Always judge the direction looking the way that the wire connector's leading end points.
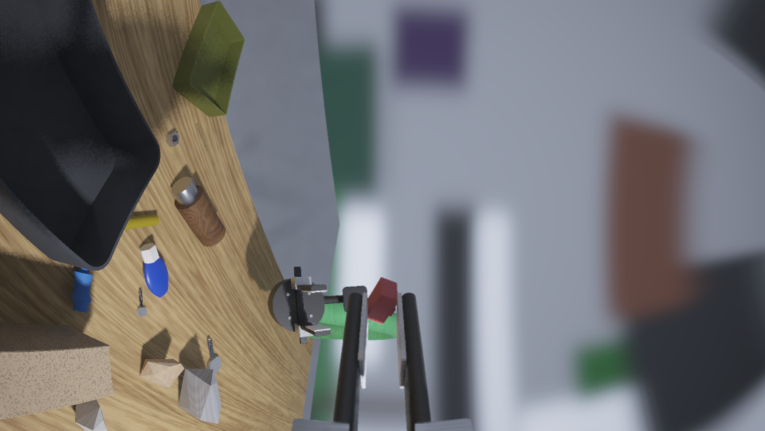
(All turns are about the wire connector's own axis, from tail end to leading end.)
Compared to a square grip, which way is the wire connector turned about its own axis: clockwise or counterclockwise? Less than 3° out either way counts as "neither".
clockwise

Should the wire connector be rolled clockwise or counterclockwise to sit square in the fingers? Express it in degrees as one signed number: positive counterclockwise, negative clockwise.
26.0
